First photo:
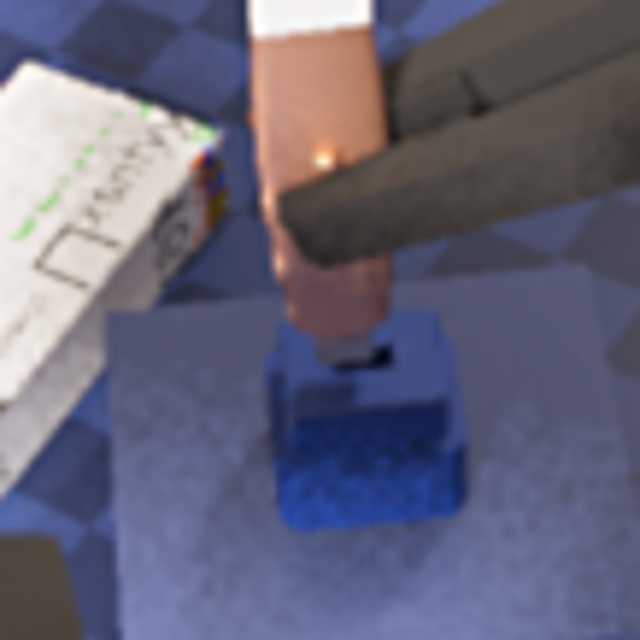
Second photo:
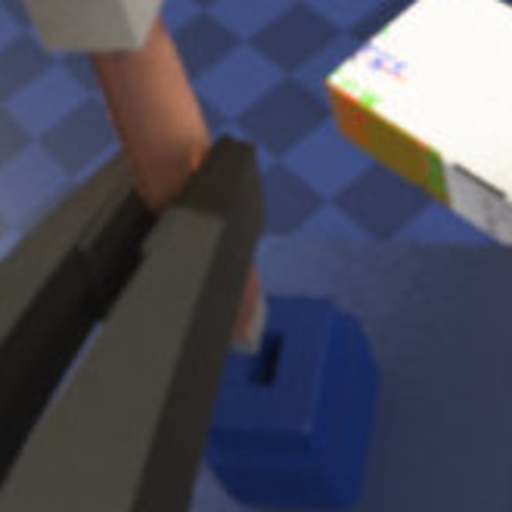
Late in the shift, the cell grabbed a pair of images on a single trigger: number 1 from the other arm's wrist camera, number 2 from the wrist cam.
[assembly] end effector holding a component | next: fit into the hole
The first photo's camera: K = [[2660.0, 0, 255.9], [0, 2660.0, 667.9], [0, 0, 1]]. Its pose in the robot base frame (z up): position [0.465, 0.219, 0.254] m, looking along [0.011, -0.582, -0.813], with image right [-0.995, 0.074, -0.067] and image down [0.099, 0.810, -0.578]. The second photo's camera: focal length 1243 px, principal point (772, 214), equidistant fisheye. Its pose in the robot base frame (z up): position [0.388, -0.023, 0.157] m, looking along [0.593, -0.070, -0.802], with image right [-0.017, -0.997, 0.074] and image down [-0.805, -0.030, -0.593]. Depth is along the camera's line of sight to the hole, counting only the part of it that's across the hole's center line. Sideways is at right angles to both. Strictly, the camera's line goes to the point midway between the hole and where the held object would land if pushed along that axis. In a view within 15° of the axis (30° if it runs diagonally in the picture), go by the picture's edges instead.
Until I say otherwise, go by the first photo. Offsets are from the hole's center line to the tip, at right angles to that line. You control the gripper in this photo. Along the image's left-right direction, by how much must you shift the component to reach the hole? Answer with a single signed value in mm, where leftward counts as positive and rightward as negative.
-2 mm

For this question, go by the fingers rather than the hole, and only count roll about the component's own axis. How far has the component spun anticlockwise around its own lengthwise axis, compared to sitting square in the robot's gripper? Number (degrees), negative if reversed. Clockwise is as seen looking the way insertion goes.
0

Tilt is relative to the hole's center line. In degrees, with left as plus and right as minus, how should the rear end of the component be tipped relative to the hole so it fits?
-2°

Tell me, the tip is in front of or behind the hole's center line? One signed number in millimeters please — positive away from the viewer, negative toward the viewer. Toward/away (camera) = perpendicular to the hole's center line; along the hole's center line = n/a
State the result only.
-1

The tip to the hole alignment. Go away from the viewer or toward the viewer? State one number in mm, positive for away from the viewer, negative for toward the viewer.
1

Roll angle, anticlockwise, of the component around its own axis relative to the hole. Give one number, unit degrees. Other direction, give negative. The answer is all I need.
0
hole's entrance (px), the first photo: (362, 358)
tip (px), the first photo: (344, 353)
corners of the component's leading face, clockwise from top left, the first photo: (314, 347), (371, 341), (374, 359), (317, 366)
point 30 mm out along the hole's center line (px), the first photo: (352, 155)
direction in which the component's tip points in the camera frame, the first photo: [0.10, 0.58, 0.81]
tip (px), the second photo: (251, 331)
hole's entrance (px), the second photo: (265, 358)
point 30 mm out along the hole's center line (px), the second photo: (185, 198)
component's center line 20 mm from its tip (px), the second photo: (201, 222)
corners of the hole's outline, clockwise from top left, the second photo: (257, 332), (284, 333), (273, 386), (245, 384)
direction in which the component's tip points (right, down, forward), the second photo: [-0.08, 0.62, 0.78]
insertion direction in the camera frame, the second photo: [-0.07, 0.59, 0.80]
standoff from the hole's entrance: 3 mm
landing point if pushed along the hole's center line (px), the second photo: (257, 343)
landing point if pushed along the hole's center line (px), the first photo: (345, 369)
